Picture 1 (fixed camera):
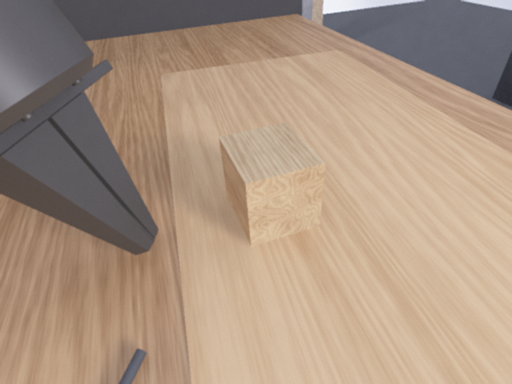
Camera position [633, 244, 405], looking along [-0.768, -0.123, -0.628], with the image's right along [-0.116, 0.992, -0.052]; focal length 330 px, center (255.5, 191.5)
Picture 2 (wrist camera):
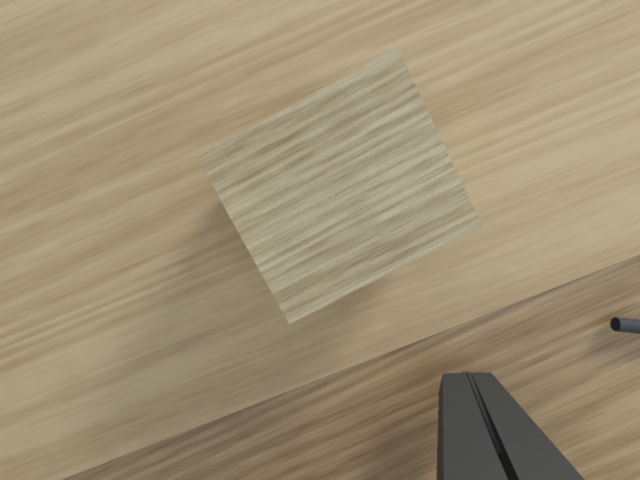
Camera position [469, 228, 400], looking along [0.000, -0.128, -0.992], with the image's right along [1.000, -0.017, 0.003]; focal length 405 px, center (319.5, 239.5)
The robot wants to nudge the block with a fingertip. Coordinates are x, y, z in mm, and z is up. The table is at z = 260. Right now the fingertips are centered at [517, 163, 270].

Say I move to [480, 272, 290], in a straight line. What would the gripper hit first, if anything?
The block
